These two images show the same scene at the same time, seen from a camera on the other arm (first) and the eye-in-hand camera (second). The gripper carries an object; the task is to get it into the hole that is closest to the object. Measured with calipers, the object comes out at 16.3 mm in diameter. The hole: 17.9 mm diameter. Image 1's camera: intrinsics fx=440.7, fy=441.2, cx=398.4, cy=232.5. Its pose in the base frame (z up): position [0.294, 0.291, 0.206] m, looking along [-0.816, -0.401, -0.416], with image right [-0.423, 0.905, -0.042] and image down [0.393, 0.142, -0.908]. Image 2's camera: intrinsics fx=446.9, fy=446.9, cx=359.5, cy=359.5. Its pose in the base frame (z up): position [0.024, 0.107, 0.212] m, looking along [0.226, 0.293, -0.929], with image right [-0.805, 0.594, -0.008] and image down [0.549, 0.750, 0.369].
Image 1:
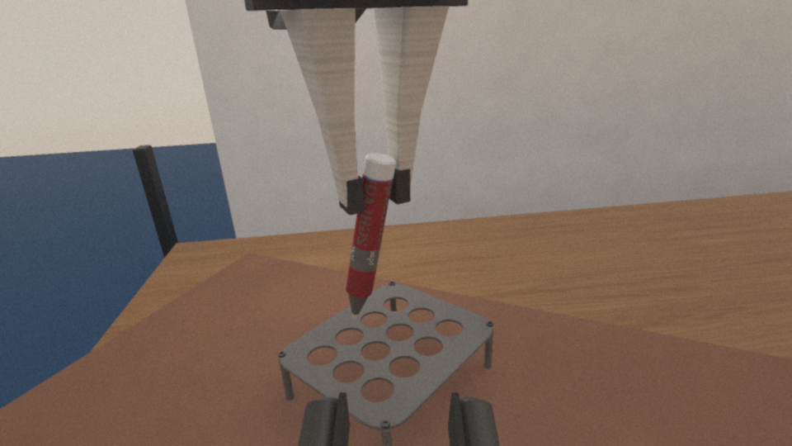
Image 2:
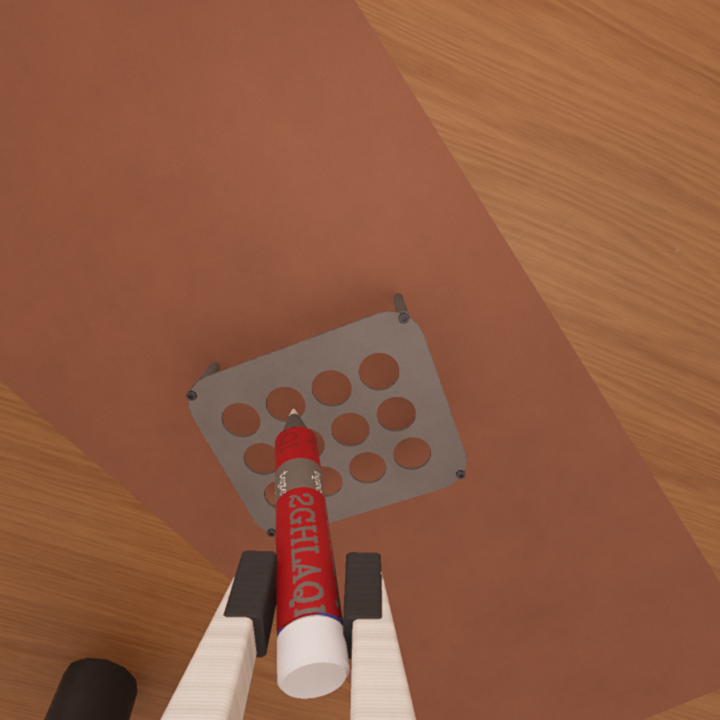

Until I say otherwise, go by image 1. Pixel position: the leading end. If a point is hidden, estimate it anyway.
[354, 319]

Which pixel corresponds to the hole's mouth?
[349, 336]

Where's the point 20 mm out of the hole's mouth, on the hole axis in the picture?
[346, 309]

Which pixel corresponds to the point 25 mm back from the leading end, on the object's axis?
[359, 286]

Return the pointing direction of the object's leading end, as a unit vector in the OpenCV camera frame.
[-0.18, 0.89, 0.43]

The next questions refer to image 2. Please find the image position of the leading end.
[293, 410]

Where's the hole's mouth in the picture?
[285, 404]

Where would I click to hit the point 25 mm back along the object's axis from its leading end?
[296, 448]

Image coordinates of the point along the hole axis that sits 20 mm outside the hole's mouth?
[277, 427]

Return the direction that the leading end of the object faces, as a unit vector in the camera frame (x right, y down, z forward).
[-0.17, -0.47, 0.86]

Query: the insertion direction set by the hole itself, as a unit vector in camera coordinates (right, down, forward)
[0.01, -0.37, 0.93]

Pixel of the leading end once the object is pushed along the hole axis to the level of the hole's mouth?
[296, 400]

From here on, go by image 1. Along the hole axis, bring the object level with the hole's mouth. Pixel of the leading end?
[355, 331]

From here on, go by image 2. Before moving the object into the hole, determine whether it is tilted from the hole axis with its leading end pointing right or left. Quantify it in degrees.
12° left

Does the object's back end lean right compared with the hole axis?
Yes

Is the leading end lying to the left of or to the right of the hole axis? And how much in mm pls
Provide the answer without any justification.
4.1 mm right

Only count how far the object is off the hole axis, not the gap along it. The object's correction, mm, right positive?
-4.1 mm

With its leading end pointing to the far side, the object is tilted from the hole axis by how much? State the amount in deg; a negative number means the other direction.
-3

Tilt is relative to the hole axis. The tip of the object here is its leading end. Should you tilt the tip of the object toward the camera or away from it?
away

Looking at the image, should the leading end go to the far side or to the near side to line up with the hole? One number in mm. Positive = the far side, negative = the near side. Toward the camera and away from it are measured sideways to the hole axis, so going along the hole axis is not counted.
3.6

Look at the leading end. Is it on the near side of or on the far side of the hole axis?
Near side

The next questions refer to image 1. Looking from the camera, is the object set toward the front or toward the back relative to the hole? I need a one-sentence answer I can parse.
It is set toward the back.
